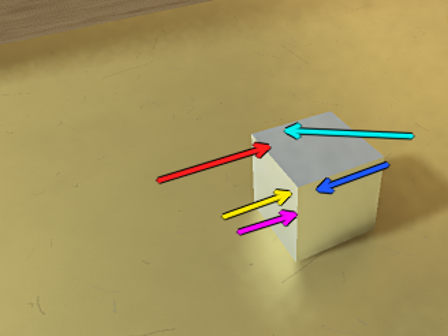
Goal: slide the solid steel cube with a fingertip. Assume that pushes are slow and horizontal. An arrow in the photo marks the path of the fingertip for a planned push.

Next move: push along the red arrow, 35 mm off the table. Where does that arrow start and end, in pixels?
From (159, 180) to (267, 147)

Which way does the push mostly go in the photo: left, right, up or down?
right

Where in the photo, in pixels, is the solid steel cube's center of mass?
(314, 182)

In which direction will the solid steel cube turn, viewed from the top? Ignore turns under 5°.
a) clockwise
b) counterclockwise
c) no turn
a
